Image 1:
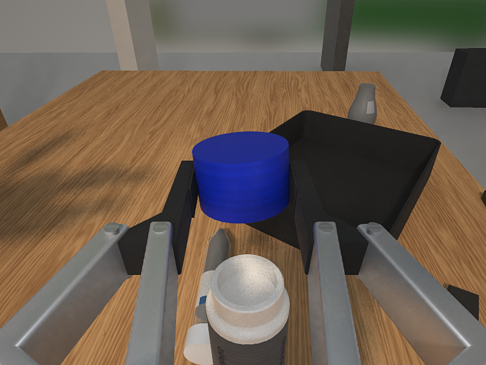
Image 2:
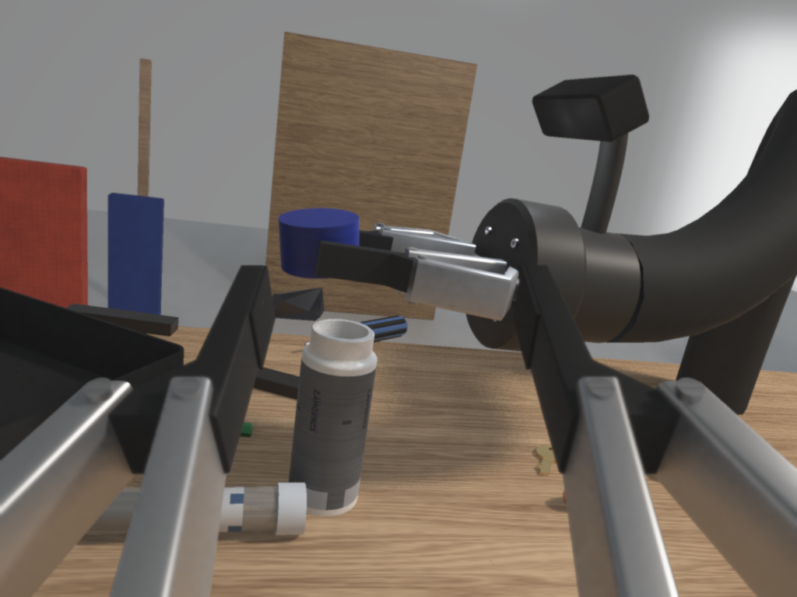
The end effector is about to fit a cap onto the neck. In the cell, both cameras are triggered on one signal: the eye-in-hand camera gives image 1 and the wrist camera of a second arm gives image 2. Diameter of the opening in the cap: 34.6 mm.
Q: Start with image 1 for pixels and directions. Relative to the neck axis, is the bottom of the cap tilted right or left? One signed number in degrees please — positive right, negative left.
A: 3

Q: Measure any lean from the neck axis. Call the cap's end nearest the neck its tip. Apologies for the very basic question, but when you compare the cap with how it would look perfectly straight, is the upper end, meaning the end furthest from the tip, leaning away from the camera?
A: Yes

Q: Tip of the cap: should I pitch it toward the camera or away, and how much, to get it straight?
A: Away, 8°

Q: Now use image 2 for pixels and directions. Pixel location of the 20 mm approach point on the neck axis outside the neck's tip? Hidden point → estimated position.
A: (347, 293)

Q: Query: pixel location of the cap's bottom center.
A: (320, 265)

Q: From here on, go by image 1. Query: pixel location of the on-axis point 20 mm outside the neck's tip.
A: (246, 247)

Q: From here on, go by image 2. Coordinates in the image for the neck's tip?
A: (343, 329)

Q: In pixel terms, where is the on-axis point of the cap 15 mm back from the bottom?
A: (319, 236)

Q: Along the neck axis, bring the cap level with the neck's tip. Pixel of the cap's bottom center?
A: (313, 328)

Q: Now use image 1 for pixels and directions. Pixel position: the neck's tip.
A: (247, 280)

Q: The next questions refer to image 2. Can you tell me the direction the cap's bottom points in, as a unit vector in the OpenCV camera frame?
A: [-0.02, 0.93, 0.38]

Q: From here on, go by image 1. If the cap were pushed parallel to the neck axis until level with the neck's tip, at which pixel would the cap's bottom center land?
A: (245, 254)

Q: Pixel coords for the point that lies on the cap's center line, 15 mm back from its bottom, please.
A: (241, 167)

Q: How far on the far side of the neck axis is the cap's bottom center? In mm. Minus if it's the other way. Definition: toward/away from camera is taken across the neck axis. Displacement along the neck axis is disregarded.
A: 15.6

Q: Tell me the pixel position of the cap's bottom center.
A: (244, 199)

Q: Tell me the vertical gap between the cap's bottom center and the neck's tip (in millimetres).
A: 33.4

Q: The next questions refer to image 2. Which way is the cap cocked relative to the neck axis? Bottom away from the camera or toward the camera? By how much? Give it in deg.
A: 5 degrees away

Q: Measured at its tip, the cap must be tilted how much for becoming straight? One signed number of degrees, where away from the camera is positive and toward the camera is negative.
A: -5°
